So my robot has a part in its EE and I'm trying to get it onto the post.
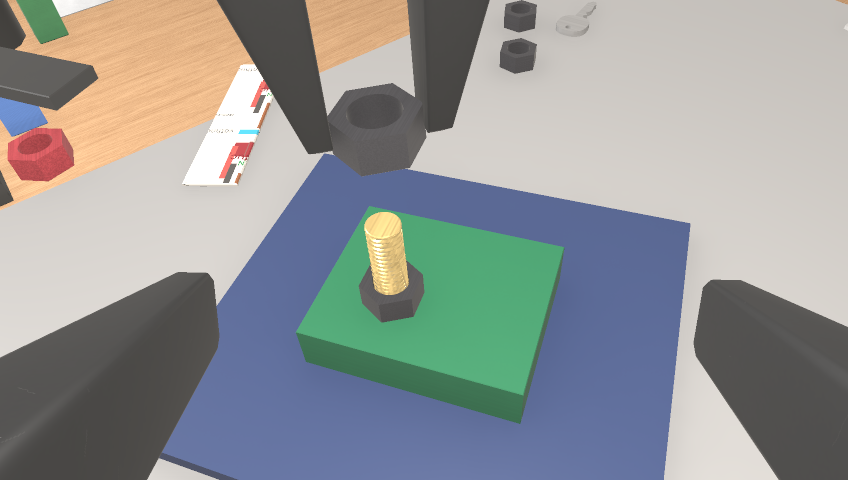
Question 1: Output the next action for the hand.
Shift the part 2.2 mm left and 21.2 mm away from the camera. Then push it straight on.

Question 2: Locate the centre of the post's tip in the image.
x=382, y=224

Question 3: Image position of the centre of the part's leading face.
x=380, y=146

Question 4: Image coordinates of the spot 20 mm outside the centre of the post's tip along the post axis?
x=375, y=175

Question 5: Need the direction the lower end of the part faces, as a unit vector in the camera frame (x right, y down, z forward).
[0.07, 0.67, 0.74]

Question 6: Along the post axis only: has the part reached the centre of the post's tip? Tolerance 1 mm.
No

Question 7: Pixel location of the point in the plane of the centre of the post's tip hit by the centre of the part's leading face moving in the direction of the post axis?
x=397, y=274

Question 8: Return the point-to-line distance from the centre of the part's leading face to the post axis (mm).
21.3 mm

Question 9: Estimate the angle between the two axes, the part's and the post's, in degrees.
1°
